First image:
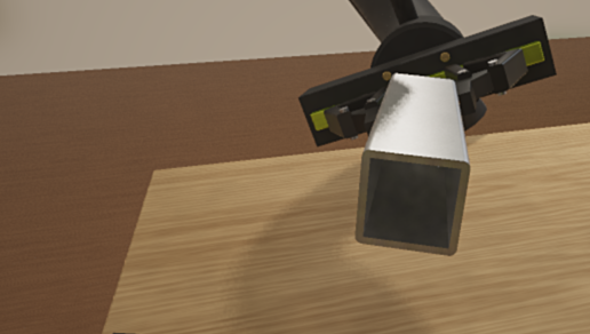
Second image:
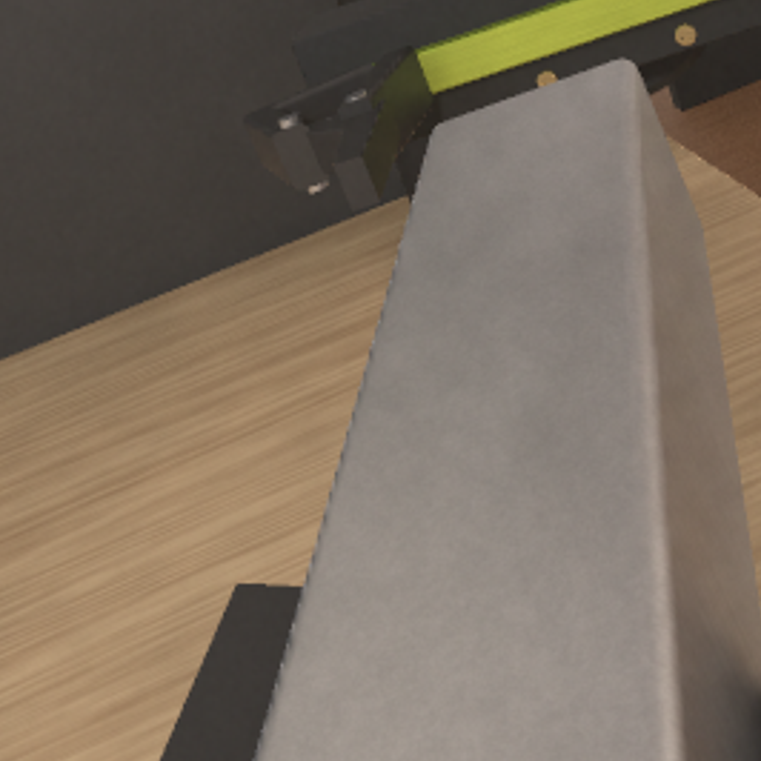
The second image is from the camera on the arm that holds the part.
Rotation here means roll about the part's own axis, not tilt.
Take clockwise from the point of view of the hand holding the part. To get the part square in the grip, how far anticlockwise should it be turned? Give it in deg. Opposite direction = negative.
-24
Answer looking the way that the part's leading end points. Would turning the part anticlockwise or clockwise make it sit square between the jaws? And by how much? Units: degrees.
clockwise, 24 degrees
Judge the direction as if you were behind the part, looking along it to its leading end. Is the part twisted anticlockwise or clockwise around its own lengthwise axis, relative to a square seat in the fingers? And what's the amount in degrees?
anticlockwise, 24 degrees
